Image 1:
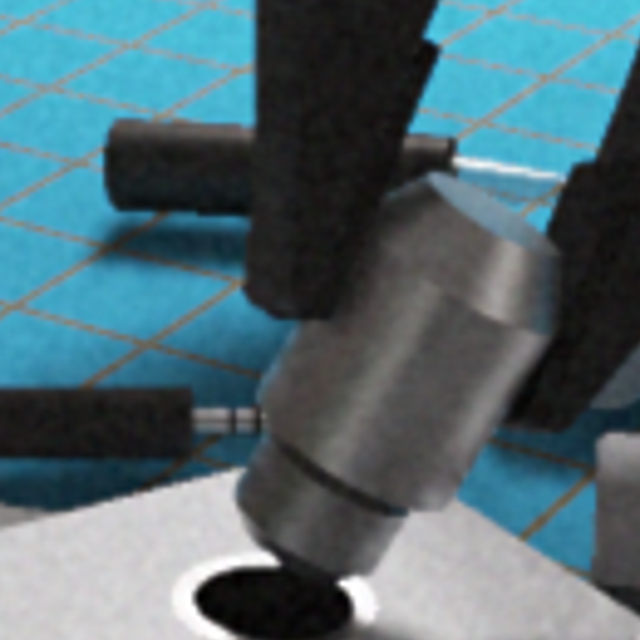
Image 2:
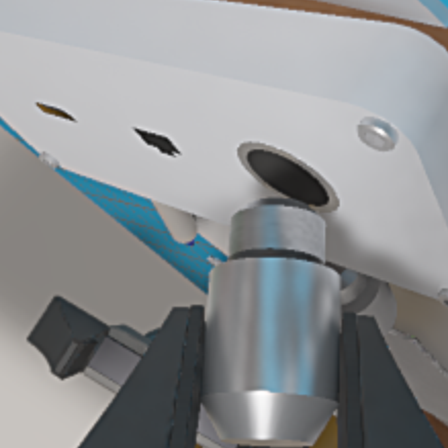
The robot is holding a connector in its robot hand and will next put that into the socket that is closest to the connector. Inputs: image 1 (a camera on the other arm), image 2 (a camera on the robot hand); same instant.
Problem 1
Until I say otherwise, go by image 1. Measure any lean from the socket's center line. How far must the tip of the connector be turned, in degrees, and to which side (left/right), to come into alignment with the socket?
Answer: 26 degrees, right
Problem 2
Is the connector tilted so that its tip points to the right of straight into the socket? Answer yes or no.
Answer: no
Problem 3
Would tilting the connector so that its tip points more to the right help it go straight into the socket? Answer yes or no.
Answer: yes
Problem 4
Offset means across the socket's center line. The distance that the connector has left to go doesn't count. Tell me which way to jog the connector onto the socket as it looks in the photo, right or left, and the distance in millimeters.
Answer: Left, 1.8 millimeters
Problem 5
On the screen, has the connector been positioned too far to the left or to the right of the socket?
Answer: It has been positioned too far to the right.
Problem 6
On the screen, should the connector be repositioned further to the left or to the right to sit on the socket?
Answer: It should be repositioned further to the left.
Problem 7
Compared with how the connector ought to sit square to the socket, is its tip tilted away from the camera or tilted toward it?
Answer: Toward it
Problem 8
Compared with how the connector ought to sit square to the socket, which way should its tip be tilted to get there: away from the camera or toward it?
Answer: Away from the camera
